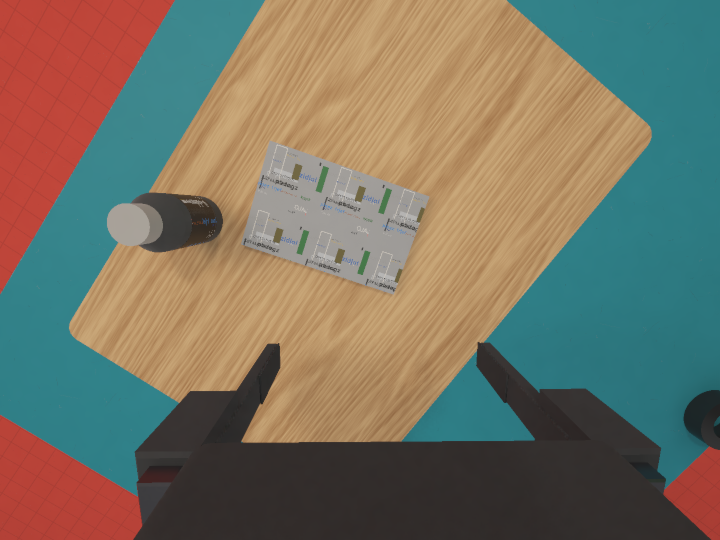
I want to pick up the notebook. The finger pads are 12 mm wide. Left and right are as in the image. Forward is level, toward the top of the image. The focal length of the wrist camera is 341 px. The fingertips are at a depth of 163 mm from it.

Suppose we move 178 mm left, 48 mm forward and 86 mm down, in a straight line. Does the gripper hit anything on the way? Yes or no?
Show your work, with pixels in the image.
Path of the gripper's tip: (378, 354) to (117, 238)
Height above the table: 177 mm to 91 mm
Nothing is in the way.
Answer: No

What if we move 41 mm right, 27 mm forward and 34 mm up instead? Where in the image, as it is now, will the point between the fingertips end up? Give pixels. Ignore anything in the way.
(497, 324)

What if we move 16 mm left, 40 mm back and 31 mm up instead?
(343, 476)

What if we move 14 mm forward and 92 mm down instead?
(371, 284)

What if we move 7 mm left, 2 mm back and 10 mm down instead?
(364, 350)

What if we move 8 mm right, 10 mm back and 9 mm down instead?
(392, 365)

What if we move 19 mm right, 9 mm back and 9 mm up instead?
(422, 381)

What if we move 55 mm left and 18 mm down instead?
(272, 340)

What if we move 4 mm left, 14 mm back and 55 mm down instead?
(366, 339)
